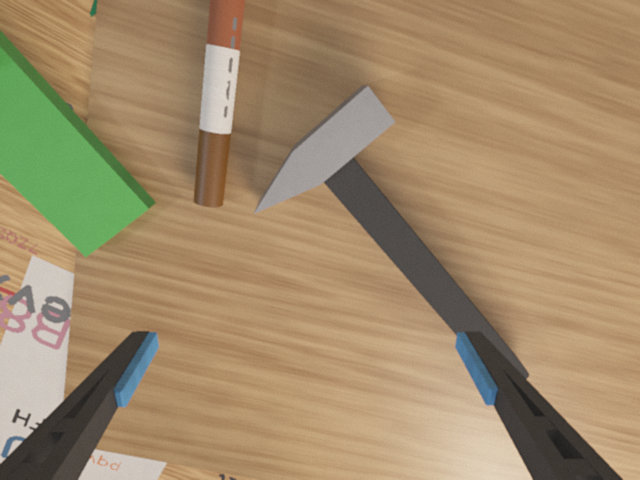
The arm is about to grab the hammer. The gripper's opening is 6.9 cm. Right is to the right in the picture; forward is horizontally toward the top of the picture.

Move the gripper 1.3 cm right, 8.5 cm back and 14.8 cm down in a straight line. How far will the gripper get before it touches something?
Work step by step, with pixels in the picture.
Path of the gripper's tip: (308, 339) to (331, 315)
Height above the table: 15.3 cm to 0.5 cm
Nothing is in the way.
Answer: All the way
